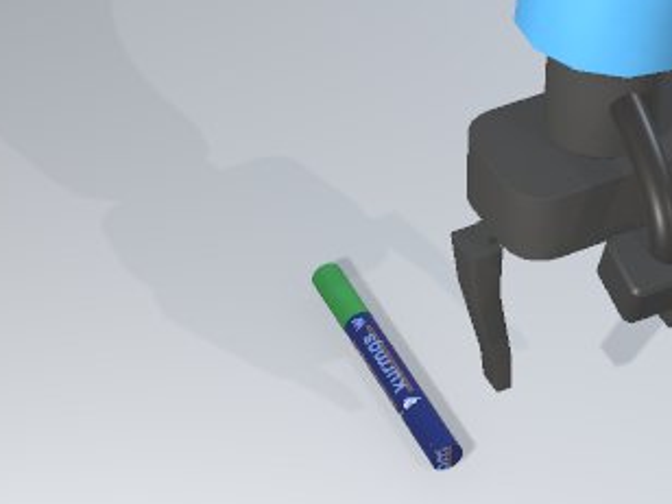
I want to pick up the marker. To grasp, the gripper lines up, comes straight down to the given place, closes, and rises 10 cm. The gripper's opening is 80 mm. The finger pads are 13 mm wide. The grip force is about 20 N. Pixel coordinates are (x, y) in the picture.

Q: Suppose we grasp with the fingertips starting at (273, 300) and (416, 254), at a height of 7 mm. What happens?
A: It's held firmly, and lifts cleanly.
